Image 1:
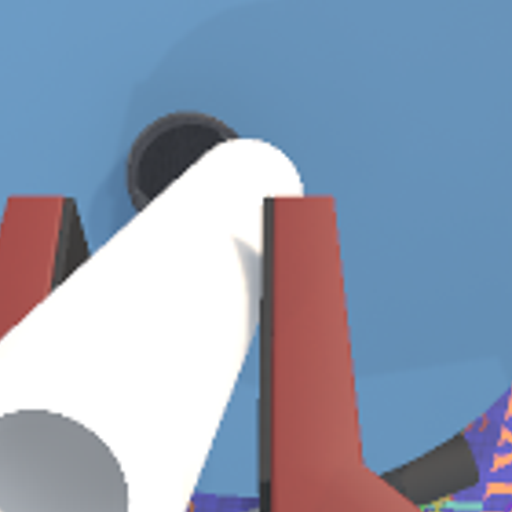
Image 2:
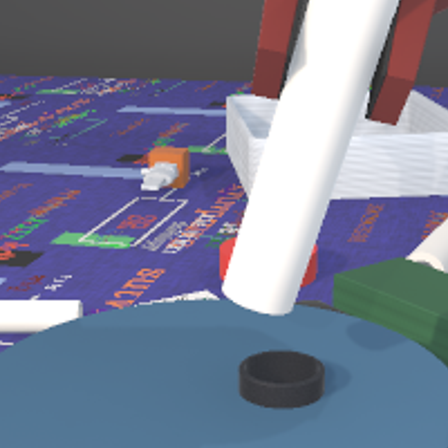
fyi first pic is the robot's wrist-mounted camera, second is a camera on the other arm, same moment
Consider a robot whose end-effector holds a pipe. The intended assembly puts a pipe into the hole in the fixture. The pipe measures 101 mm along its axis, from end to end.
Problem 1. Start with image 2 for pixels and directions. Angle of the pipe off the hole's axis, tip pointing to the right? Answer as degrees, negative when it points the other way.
-17
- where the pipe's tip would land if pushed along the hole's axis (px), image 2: [256, 366]
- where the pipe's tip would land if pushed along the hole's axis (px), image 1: [228, 177]
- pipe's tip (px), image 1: [244, 196]
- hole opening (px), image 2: [281, 367]
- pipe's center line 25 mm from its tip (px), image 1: [220, 232]
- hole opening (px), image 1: [191, 178]
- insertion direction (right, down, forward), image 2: [0.02, 0.88, 0.47]
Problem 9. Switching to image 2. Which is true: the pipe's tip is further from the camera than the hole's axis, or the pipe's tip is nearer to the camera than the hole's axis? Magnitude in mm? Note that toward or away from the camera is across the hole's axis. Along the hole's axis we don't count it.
0 mm
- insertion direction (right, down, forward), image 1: [-0.20, -0.20, 0.96]
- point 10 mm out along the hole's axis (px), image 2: [282, 330]
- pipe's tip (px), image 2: [257, 297]
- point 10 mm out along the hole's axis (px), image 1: [197, 188]
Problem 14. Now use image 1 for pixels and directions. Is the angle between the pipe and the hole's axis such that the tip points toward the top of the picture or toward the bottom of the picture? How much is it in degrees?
1° up
